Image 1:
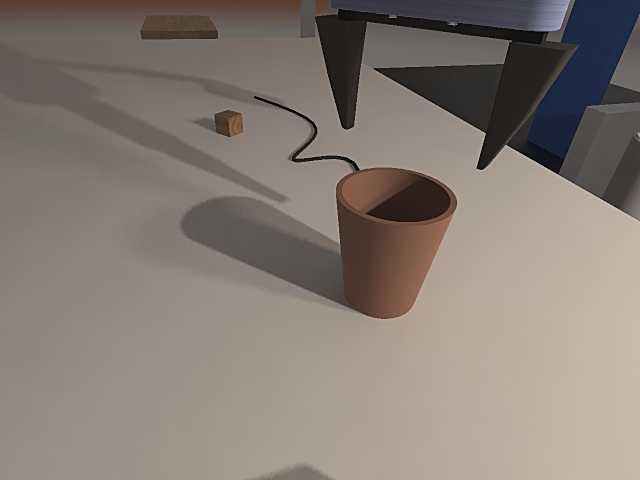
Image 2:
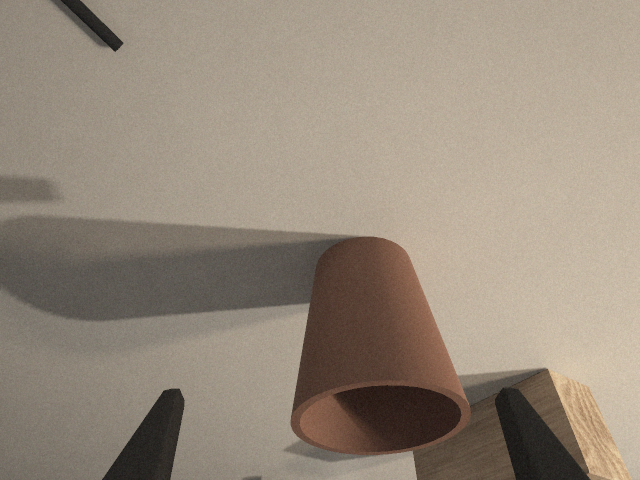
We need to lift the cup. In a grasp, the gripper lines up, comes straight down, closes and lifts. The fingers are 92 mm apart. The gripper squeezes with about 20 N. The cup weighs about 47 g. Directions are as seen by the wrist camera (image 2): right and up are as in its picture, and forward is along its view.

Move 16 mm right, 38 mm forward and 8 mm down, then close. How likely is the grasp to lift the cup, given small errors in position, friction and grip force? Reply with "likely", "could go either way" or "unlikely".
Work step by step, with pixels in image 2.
Open fingertips: [255, 380] and [500, 379]
Their height above the table: 65 mm
Way in: clear.
The fingers overlap it by 11 mm from their tips.
Width at the pads: 64 mm
Once gripped, the pads press on it about 20° from head-on.
Weight: about 47 g
Center of mass: [369, 332], 13 mm horizontally from the middle of where it's gripped
The pads can hold that.
Answer: likely
